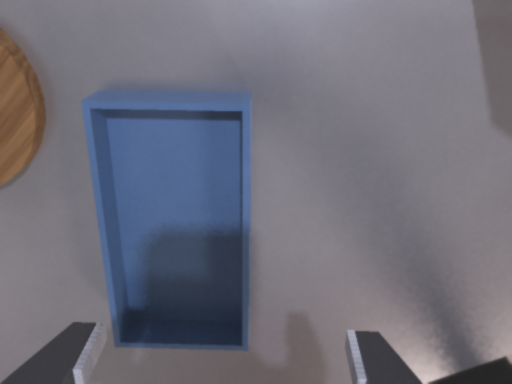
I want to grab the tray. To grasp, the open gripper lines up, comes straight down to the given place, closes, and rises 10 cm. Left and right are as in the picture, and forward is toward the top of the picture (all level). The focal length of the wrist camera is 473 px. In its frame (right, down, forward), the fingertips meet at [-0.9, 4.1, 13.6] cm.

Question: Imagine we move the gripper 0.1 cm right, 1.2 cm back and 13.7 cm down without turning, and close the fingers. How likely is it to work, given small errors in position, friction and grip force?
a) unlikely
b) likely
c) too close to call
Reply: c

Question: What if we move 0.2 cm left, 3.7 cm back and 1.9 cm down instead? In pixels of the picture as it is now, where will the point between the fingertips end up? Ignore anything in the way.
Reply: [226, 381]

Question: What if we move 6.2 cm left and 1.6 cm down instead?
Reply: [37, 296]

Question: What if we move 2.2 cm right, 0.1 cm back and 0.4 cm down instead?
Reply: [299, 327]
